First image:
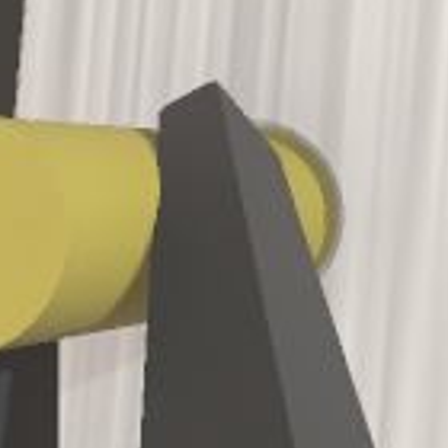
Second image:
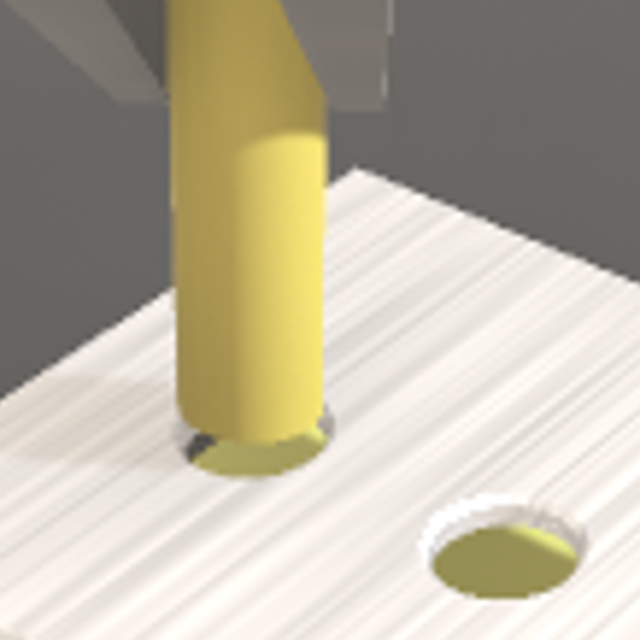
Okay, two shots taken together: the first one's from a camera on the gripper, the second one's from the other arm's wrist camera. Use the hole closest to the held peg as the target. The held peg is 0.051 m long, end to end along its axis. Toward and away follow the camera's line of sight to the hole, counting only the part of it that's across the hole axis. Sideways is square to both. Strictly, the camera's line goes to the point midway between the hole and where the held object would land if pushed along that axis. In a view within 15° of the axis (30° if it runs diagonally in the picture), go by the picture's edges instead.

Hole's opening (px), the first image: [256, 212]
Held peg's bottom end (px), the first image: [247, 219]
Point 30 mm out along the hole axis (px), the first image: [105, 291]
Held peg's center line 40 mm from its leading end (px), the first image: [42, 230]
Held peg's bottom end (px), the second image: [250, 406]
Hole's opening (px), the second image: [253, 429]
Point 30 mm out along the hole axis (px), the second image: [208, 88]
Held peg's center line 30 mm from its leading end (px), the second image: [247, 42]
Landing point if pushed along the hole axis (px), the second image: [253, 430]
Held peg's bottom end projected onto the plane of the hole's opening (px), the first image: [256, 213]
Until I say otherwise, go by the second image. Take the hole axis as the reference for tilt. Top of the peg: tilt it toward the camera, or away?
Toward
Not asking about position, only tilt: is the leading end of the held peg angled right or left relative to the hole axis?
Left
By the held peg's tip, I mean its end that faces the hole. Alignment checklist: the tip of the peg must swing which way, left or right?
right
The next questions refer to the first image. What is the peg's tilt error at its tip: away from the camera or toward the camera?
The tip is off by 5° away from the camera.
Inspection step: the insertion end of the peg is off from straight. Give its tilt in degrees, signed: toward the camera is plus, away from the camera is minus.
-5°
